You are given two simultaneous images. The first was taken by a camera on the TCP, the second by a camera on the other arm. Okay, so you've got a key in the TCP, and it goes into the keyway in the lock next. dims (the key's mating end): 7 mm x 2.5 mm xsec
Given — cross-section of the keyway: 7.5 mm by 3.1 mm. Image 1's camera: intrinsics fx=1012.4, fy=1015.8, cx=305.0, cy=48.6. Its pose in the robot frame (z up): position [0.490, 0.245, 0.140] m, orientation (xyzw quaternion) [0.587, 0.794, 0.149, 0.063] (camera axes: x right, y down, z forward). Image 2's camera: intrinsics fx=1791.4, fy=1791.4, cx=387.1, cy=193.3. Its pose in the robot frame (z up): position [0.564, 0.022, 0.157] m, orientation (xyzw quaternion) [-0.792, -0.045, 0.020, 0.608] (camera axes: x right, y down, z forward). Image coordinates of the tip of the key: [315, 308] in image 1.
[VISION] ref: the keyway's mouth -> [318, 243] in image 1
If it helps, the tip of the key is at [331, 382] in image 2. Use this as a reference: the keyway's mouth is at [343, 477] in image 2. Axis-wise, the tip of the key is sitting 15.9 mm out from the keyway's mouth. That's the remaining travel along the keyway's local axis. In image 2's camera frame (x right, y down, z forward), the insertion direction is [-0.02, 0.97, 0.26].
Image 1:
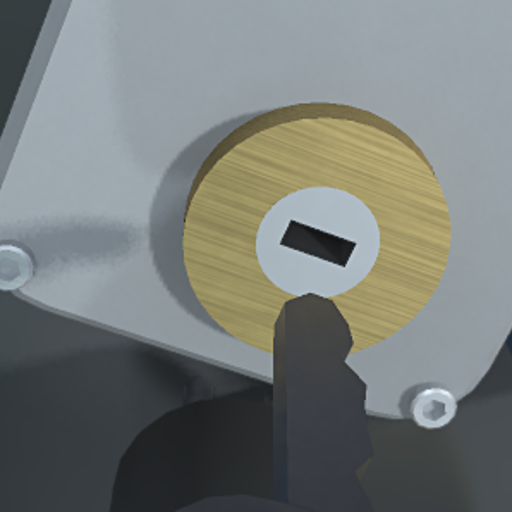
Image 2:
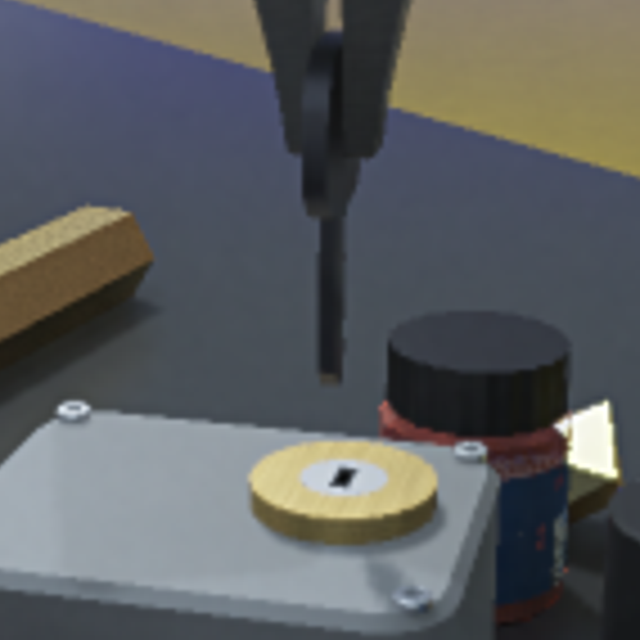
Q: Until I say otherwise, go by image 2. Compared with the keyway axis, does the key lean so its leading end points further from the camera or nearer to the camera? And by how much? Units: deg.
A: further, 3°
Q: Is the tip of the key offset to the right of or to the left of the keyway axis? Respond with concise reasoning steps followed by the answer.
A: Leading end at [331, 382], keyway at [343, 477]
Gap along the axis ≈ 15.9 mm
Pushed straight in, it lands at [329, 483]
Its miss has a component of 14.1 px to the left
Scale that way ≈ 6.69 px/mm
Offset = 14.1 / 6.69 = 2.1 mm
Answer: left
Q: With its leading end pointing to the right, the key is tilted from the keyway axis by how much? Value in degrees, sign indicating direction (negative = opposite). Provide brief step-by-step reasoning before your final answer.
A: Leading end at [331, 382]
50 mm back along its center line: [335, 49]
If it were straight, that would be at [336, 46]
The difference has a component of 1.3 px to the left
At about 7.21 px/mm, that's 1.3 / 7.21 = 0.2 mm
Its back end leans asin(0.2 / 50) = 0° that way
Answer: 0
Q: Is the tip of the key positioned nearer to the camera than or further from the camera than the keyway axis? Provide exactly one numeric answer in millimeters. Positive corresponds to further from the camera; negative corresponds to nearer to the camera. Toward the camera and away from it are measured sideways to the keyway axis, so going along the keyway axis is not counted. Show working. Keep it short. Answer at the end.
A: Image 2: leading end at [331, 382], keyway at [343, 477]
Image 1: leading end at [315, 308], keyway at [318, 243]
Let g be the gap along the axis, d the offset away from image 2's camera, and s the offset to the right in image 2
s ≈ -2.1 mm
In image 2 it looks 13.7 mm out along the axis: 0.91 g + 0.41 d = 13.7
In image 1 it looks -1.2 mm across the axis (right is positive): 0.94 d - 0.34 s = -1.2
Solving: g = 16.0 mm, d = -2.0 mm
Answer: -2.0
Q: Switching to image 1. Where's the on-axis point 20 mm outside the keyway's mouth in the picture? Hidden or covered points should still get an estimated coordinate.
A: [338, 359]
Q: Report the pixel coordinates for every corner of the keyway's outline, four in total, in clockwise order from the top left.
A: [290, 219], [356, 242], [344, 267], [279, 244]
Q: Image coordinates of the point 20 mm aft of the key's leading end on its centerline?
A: [326, 464]
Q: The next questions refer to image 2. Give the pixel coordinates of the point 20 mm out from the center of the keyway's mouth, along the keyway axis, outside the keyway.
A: [346, 352]
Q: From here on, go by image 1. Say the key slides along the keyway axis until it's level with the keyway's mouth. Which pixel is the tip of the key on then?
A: [302, 222]
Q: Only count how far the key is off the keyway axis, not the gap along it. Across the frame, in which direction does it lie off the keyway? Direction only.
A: left
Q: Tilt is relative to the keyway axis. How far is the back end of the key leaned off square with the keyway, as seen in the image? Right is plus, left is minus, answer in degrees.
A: -3°
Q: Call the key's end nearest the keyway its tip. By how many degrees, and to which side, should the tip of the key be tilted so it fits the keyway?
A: 3° to the left
